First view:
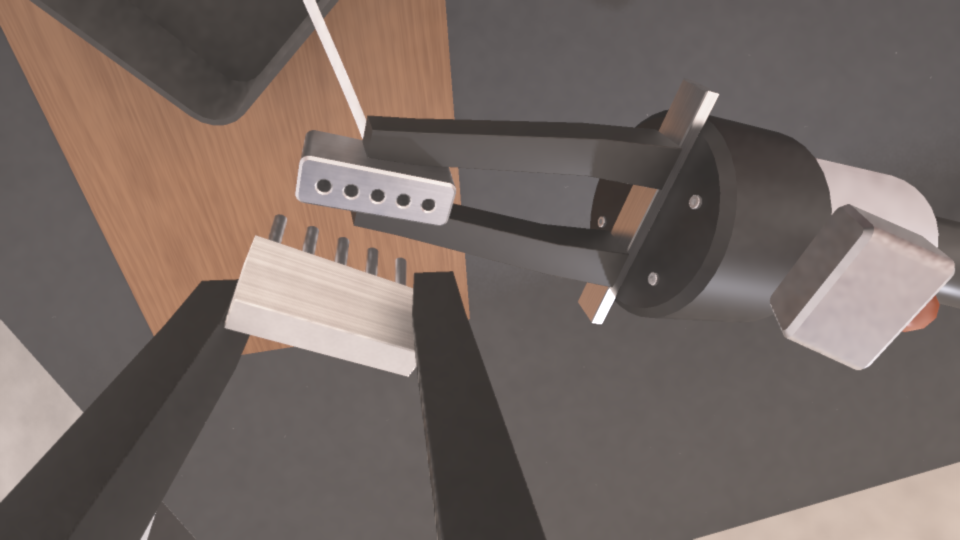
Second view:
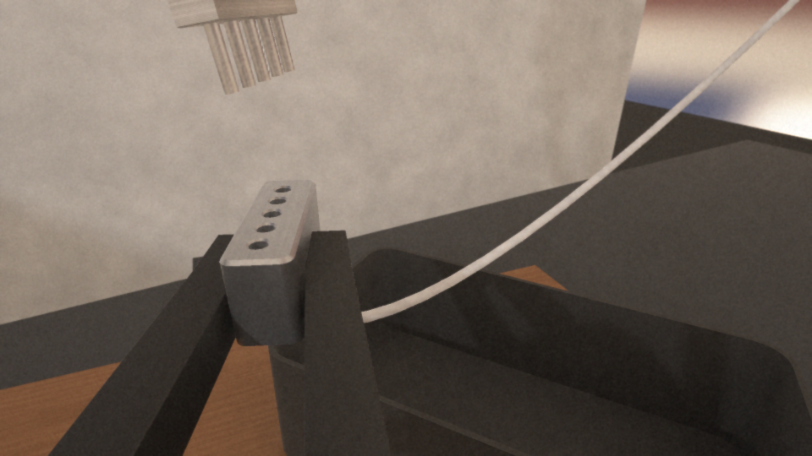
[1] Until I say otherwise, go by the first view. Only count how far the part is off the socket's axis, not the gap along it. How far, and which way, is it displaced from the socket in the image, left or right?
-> 10 mm left
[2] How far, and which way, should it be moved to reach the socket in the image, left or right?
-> 10 mm right
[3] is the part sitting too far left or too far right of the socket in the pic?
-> too far left
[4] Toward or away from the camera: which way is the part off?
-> Toward the camera
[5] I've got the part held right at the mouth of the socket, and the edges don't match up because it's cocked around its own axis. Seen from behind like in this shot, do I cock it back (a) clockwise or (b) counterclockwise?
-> b
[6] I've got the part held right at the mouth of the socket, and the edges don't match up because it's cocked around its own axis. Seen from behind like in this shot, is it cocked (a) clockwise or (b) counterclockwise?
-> a
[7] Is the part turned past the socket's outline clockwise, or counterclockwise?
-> clockwise
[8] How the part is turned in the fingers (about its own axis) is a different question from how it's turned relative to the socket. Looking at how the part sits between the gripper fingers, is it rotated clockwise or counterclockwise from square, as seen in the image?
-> Clockwise
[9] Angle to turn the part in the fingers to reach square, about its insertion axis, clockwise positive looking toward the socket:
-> -29.4°
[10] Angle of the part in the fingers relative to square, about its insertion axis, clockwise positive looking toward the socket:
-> +29.4°
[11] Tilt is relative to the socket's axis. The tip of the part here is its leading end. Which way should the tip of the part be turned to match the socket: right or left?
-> Left
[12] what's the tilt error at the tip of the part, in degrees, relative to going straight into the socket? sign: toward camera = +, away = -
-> +8.2°
